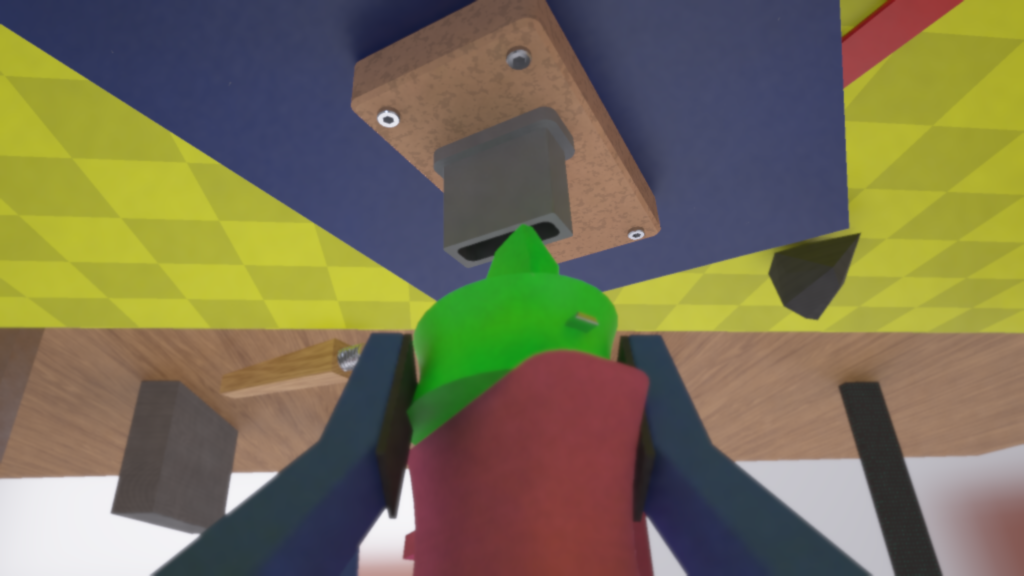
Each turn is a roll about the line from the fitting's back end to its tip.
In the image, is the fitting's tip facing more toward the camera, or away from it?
Away

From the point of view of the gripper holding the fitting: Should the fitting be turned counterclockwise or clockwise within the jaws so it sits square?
Counterclockwise

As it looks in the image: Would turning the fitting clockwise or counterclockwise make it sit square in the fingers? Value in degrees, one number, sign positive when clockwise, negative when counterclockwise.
-31

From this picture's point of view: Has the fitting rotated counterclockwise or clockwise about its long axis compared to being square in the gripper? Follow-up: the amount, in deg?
Clockwise, 31°
